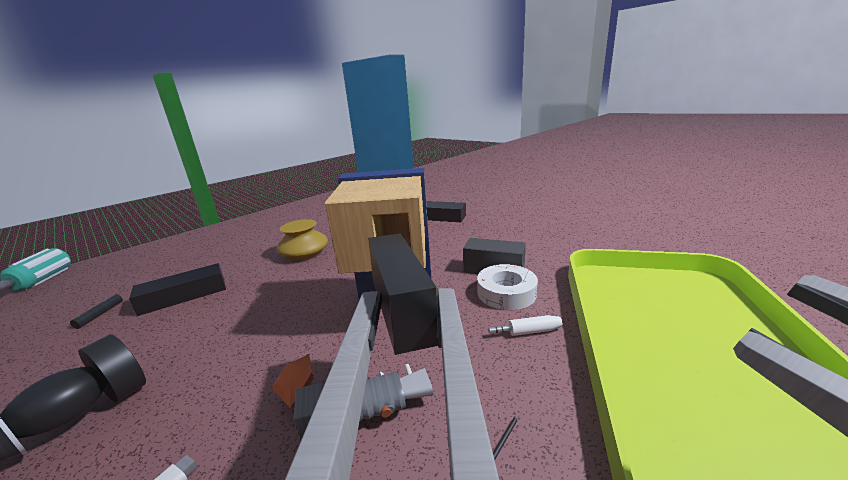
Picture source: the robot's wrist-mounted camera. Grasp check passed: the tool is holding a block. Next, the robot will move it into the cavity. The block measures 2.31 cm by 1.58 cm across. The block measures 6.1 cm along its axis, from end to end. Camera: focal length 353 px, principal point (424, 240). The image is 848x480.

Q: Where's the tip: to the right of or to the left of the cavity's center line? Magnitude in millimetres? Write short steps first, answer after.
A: Tip at (386, 257), cavity at (392, 236)
Gap along the axis ≈ 26.3 mm
Pushed straight in, it lands at (391, 236)
Its miss has a component of 1.9 px left
Scale that way ≈ 1.8 px/mm
Offset = 1.9 / 1.8 = 1.1 mm
Answer: 1.1 mm left
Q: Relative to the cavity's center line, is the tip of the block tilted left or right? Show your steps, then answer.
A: Tip at (386, 257)
50 mm back along its center line: (408, 306)
If it were straight, that would be at (373, 319)
The difference has a component of 31.4 px right
At about 2.77 px/mm, that's 31.4 / 2.77 = 11.3 mm
Its tail end leans asin(11.3 / 50) = 13° that way, so its tip points left
Answer: left
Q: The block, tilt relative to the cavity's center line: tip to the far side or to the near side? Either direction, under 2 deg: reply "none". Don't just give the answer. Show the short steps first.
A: Tip at (386, 257)
50 mm back along its center line: (408, 306)
If it were straight, that would be at (373, 319)
The difference has a component of 16.7 px to the near side
At about 2.3 px/mm, that's 16.7 / 2.3 = 7.3 mm
Its tail end leans asin(7.3 / 50) = 8° that way, so its tip points to the far side
Answer: far side
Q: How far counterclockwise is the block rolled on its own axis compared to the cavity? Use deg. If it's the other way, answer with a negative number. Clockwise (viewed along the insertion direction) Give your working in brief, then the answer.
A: Across its tip, its midline runs from (370, 260) to (402, 255)
Matched to the cavity, that would run from (370, 260) to (402, 254)
So it's rolled about 1° clockwise
Answer: -1
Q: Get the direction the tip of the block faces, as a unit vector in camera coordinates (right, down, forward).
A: [-0.25, -0.30, 0.92]
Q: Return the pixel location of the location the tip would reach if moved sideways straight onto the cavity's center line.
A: (388, 258)
